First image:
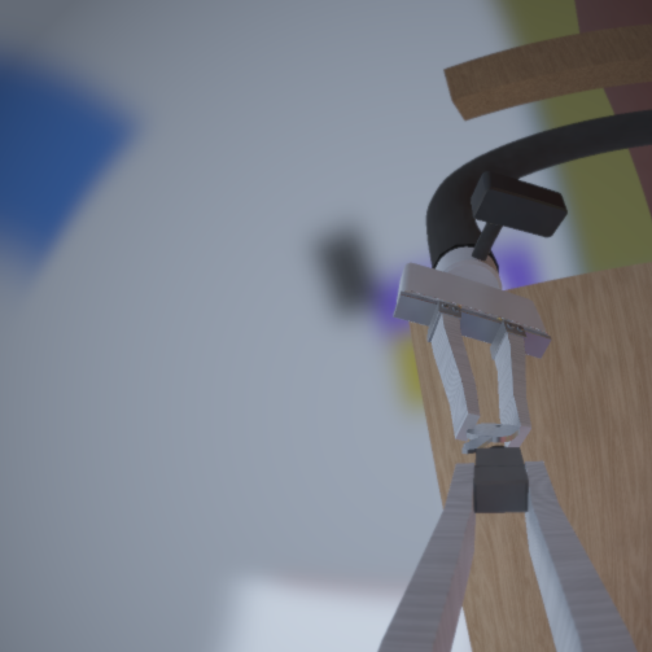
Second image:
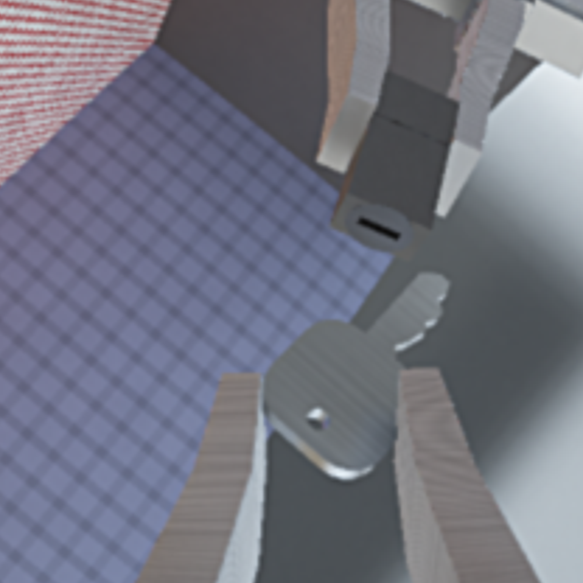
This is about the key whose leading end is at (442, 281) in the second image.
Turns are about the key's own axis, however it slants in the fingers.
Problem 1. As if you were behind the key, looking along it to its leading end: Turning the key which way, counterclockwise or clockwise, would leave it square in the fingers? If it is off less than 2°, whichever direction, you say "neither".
Counterclockwise
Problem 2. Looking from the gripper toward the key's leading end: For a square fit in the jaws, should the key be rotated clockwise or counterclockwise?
Counterclockwise
